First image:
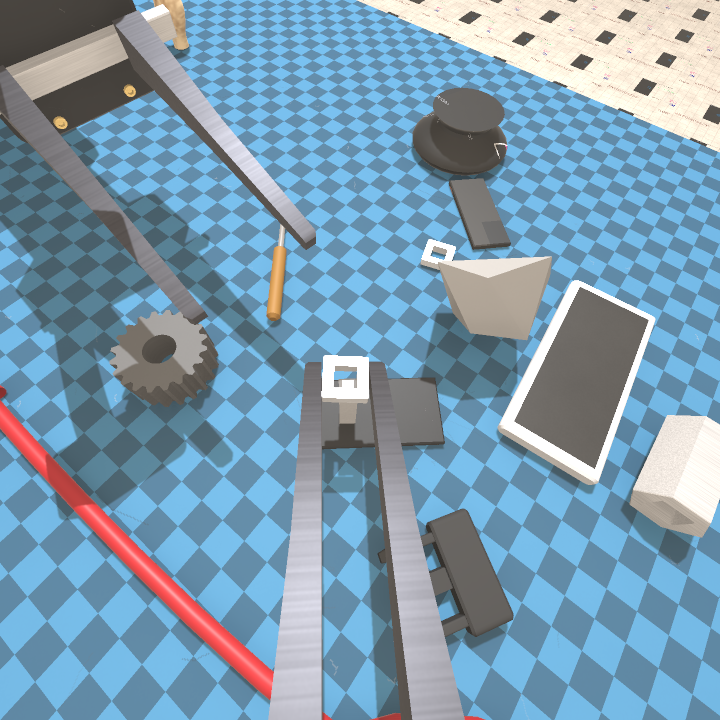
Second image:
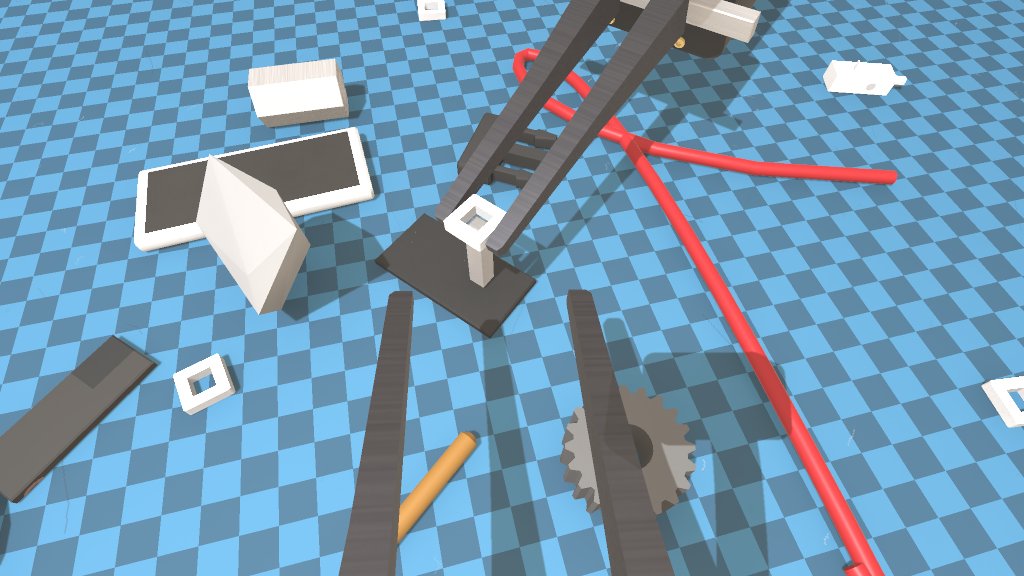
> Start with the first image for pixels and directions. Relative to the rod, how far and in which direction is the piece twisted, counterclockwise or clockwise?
It's twisted 3.1° clockwise.

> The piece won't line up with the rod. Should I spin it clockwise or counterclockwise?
Spin it 3.1° counterclockwise.

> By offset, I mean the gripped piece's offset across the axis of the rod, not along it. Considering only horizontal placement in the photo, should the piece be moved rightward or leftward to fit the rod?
It should be moved rightward.

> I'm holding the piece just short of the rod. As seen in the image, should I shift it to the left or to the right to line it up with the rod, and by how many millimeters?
To the right, 1.2 mm

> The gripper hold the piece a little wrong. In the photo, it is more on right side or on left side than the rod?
Left side

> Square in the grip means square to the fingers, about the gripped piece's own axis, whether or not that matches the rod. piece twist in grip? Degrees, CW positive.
+3.1°

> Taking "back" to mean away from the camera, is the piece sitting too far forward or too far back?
too far back

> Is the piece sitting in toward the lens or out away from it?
out

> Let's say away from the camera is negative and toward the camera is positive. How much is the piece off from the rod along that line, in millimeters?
-1.5 mm
